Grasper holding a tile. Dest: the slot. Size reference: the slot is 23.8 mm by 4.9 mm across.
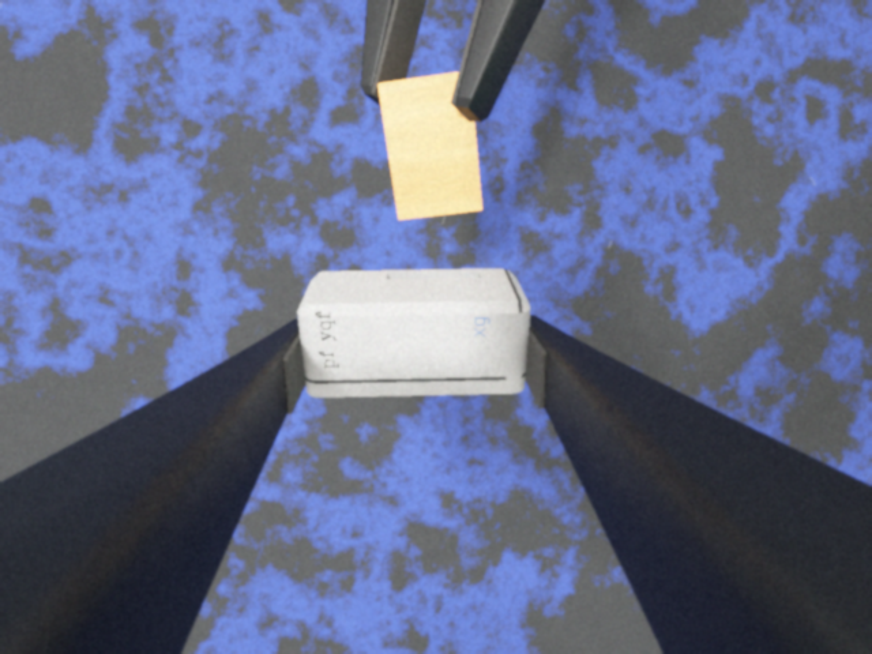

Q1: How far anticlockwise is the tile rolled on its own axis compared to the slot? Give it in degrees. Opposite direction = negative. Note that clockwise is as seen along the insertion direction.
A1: -4

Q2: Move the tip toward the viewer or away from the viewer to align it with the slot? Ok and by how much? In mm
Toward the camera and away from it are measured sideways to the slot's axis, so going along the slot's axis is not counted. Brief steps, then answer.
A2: Tip at [440, 213], slot at [433, 275]
Gap along the axis ≈ 10.9 mm
Pushed straight in, it lands at [440, 251]
Its miss has a component of 24.2 px away from the viewer
Scale that way ≈ 1.19 px/mm
Offset = 24.2 / 1.19 = 20.3 mm
Final answer: toward, 20.3 mm

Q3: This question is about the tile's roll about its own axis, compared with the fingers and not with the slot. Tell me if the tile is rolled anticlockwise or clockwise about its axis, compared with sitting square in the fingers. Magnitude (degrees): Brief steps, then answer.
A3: Across its tip, its midline runs from [399, 218] to [481, 208]
Square in the fingers, that would run from [405, 213] to [477, 213]
So it's rolled about 28° anticlockwise
Final answer: anticlockwise, 28°
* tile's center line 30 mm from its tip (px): [426, 99]
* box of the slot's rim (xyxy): [386, 271, 480, 279]
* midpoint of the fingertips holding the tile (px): [422, 108]
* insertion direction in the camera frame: [0.01, 0.91, 0.42]
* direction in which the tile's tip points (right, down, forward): [0.13, 0.90, 0.42]
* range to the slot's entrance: 14.7 cm
